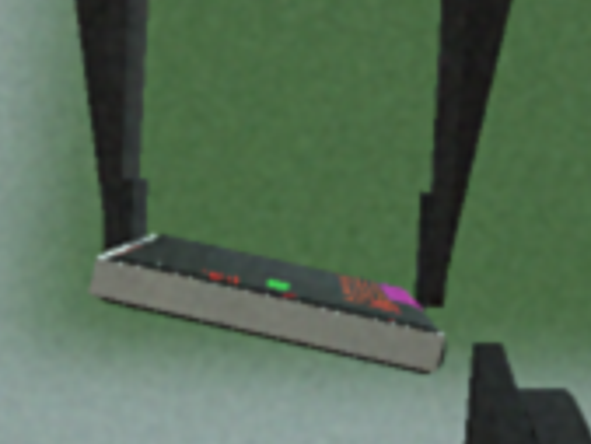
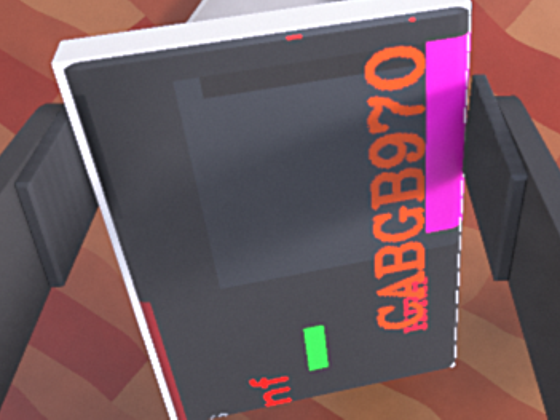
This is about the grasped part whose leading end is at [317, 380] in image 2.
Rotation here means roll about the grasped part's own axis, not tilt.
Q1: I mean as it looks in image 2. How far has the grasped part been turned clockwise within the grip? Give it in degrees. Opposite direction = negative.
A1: -9.8
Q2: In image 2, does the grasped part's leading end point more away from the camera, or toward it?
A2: away
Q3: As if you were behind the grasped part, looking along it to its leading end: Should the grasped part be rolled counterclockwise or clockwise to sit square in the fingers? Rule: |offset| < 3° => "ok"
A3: clockwise
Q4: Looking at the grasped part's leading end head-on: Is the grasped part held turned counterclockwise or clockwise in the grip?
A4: clockwise
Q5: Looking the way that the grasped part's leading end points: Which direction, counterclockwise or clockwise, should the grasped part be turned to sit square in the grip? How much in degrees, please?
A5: clockwise, 9.8°
